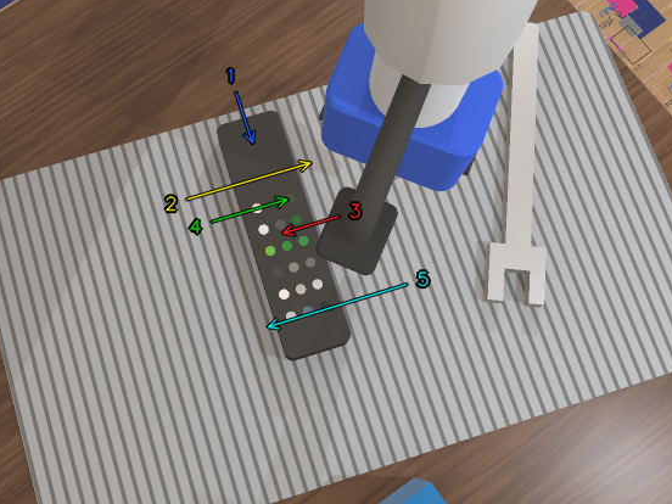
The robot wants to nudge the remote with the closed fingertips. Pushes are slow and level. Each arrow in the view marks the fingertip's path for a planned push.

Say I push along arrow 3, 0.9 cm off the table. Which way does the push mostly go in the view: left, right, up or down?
left

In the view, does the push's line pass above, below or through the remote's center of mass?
Through it

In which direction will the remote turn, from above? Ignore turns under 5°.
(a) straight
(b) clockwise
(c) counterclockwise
a
